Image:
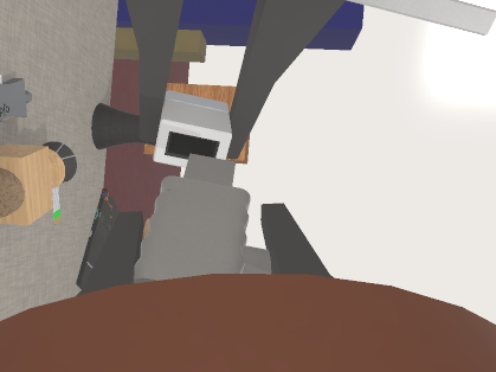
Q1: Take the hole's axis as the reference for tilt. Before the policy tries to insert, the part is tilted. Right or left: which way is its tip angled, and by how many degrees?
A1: Right, 7.9 degrees

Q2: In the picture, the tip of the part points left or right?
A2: right

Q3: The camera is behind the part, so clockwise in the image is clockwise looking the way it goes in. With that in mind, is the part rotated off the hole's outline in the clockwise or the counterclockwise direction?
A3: It's rotated off in the counterclockwise direction.

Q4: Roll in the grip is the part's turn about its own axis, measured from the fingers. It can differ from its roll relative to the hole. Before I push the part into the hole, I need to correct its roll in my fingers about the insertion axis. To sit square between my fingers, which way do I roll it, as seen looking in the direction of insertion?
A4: Counterclockwise

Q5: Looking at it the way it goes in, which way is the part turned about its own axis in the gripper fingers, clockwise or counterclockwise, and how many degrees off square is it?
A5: 9.5° clockwise

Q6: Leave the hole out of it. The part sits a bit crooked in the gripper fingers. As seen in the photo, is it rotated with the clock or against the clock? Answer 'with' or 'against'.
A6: with

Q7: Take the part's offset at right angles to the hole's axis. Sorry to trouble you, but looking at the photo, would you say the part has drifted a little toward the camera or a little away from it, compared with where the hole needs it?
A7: away

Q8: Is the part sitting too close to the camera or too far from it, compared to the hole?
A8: Too far

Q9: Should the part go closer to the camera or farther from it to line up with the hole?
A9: Closer

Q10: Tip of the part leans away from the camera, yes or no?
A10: No

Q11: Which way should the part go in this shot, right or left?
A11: It should go left.

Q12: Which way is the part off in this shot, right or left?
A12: It's off to the right.
